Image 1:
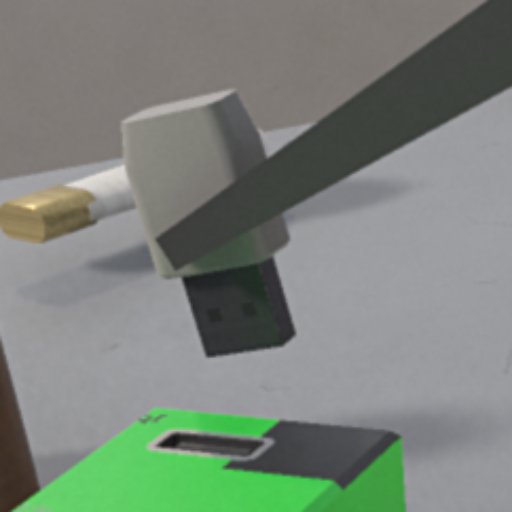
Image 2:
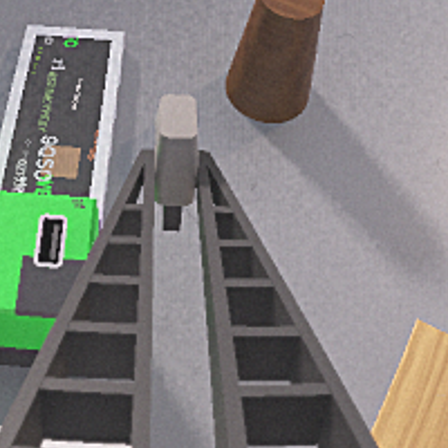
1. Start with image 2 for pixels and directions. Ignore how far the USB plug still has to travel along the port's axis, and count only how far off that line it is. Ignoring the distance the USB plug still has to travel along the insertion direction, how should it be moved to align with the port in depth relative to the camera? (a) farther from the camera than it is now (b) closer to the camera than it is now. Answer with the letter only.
b
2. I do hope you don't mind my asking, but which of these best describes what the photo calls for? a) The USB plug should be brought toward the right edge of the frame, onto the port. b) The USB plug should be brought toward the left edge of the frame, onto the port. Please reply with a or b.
b
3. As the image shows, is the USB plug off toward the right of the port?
Yes
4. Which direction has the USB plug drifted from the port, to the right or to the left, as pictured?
It has drifted to the right.
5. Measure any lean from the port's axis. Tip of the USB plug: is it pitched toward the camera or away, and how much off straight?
Toward, 12°
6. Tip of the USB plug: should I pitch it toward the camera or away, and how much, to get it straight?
Away, 12°
